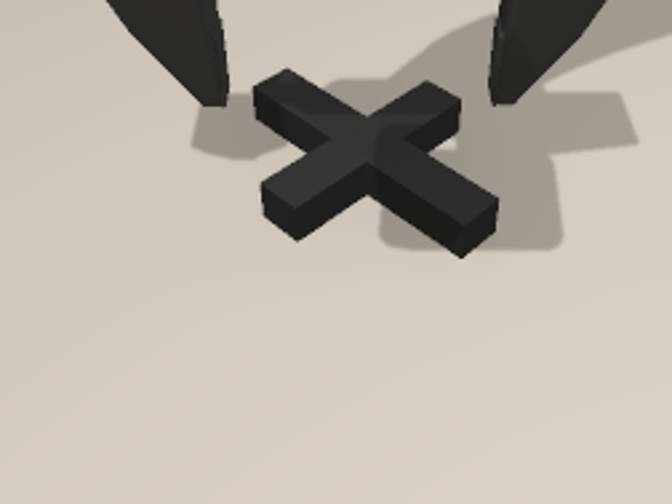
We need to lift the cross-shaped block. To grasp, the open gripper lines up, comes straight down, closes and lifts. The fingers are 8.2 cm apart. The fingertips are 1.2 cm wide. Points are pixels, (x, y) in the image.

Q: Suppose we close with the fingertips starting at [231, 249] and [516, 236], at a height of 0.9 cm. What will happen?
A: It slips out as the fingers close.
